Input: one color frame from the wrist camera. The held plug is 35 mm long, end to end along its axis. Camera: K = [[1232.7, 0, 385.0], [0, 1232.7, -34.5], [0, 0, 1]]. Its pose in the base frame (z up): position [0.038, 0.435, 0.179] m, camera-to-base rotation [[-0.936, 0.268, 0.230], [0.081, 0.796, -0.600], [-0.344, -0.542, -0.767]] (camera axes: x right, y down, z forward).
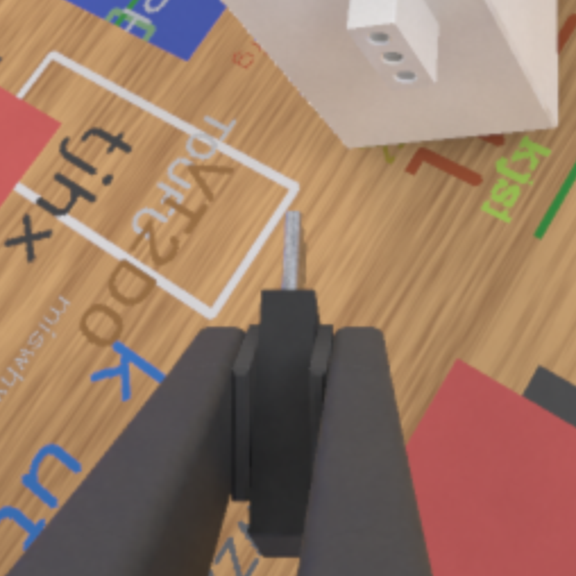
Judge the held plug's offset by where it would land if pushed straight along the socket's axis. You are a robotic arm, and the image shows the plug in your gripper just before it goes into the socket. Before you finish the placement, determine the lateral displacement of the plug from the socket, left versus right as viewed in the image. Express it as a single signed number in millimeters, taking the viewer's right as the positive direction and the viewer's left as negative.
-10 mm
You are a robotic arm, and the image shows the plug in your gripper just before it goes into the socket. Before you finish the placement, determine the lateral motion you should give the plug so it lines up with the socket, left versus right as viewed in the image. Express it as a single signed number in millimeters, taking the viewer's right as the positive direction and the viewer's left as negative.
+10 mm
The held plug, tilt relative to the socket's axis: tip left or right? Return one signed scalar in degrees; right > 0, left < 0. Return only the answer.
-4
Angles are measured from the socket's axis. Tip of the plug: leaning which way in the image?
Left
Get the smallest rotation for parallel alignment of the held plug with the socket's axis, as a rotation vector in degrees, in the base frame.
[2, 0, -3]
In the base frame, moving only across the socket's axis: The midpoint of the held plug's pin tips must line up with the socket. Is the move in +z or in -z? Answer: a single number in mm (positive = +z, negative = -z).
-2
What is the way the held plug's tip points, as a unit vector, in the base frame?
[-0.10, -0.99, 0.04]
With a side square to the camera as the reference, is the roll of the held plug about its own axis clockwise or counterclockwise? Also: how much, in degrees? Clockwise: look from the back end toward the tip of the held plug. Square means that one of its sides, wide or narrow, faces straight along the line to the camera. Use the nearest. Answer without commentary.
4 degrees counterclockwise
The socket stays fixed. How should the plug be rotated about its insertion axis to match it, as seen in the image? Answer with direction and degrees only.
counterclockwise 20 degrees
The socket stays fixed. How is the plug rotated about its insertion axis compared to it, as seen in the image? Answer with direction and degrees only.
clockwise 20 degrees
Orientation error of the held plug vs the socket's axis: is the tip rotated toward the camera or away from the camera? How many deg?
1 degree toward
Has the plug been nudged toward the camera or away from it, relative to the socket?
Away from it
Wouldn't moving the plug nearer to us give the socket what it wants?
Yes
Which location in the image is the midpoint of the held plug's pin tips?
(296, 229)
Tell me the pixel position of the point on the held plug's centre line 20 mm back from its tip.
(289, 399)
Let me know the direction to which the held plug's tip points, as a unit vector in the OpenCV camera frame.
[0.00, -0.84, 0.54]
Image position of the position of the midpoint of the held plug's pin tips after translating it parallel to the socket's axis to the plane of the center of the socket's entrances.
(315, 60)
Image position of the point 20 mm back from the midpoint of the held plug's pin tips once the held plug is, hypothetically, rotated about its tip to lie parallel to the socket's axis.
(277, 398)
